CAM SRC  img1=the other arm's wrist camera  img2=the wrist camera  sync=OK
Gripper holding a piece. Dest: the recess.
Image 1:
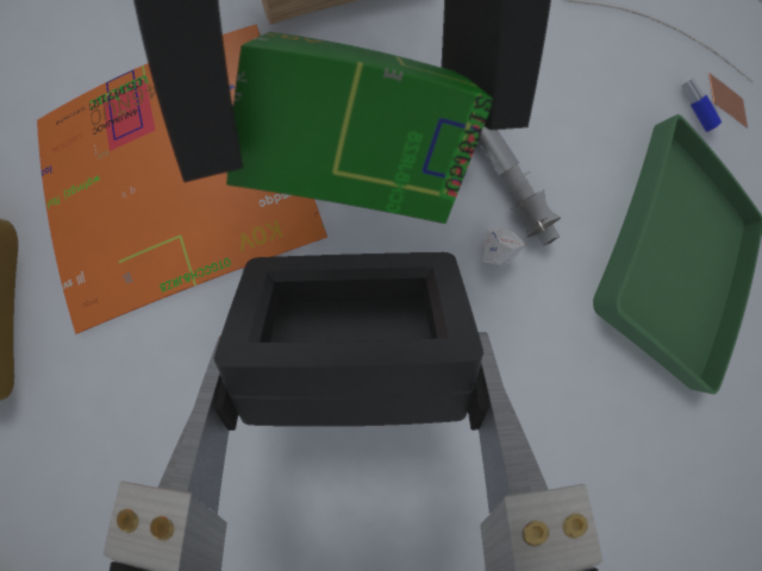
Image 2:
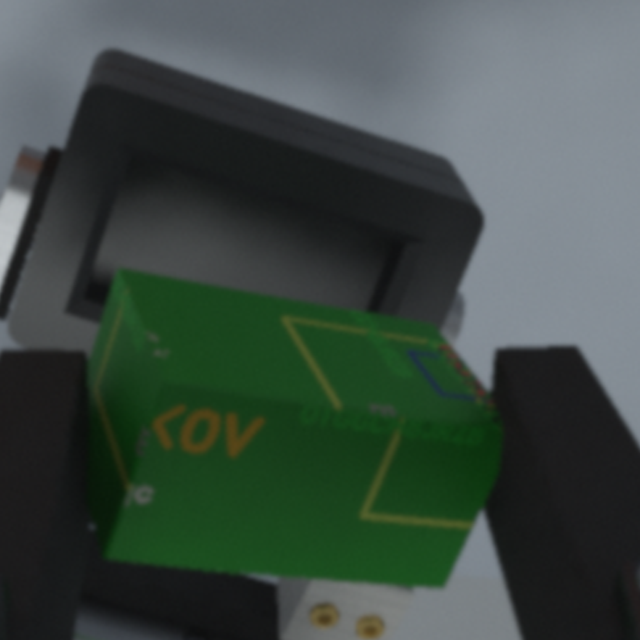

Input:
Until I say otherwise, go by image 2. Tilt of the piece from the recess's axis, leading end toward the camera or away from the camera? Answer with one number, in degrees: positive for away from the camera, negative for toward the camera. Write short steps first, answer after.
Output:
Leading end at (253, 376)
20 mm back along its center line: (305, 473)
If it were straight, that would be at (260, 461)
The difference has a component of 19.8 px away from the camera
At about 8.47 px/mm, that's 19.8 / 8.47 = 2.3 mm
Its tail end leans asin(2.3 / 20) = 7° that way, so its leading end points toward the camera
Answer: -7
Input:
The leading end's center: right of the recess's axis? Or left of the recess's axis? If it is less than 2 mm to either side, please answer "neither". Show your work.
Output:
Leading end at (253, 376), recess at (244, 278)
Gap along the axis ≈ 31.3 mm
Pushed straight in, it lands at (244, 278)
Its miss has a component of 0.0 px right
Scale that way ≈ 7.36 px/mm
Offset = 0.0 / 7.36 = 0.0 mm
Answer: neither
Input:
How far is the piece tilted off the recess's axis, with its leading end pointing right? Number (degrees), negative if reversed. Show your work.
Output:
Leading end at (253, 376)
20 mm back along its center line: (305, 473)
If it were straight, that would be at (260, 461)
The difference has a component of 43.9 px right
At about 9.88 px/mm, that's 43.9 / 9.88 = 4.4 mm
Its tail end leans asin(4.4 / 20) = 13° that way, so its leading end points left
Answer: -13
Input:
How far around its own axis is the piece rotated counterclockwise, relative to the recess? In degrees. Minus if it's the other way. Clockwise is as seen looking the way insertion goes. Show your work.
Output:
Across its leading end, its midline runs from (90, 350) to (401, 398)
Matched to the recess, that would run from (92, 346) to (399, 402)
So it's rolled about 1° counterclockwise
Answer: 1
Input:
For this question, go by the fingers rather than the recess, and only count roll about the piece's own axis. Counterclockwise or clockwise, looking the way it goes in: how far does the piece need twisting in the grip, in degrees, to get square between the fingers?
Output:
counterclockwise, 18 degrees
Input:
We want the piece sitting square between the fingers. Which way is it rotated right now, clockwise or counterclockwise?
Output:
Right now it's rotated clockwise, by 18°.
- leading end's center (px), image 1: (339, 178)
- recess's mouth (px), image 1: (347, 301)
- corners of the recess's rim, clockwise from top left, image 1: (273, 275), (426, 271), (438, 331), (257, 336)
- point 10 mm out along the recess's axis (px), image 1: (345, 267)
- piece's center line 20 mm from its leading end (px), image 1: (363, 78)
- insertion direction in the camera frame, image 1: [0.00, 0.78, 0.63]
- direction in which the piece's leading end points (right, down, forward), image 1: [-0.25, 0.75, 0.61]
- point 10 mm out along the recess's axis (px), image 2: (247, 306)
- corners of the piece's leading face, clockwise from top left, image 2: (117, 265), (432, 322), (371, 471), (65, 429)
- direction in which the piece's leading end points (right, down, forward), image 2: [-0.25, -0.30, 0.92]
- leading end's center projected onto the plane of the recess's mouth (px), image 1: (347, 301)
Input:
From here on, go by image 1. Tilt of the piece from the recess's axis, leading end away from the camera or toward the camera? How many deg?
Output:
away, 2 deg
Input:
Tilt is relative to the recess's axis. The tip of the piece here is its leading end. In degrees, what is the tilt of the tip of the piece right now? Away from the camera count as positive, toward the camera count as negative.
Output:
+2°
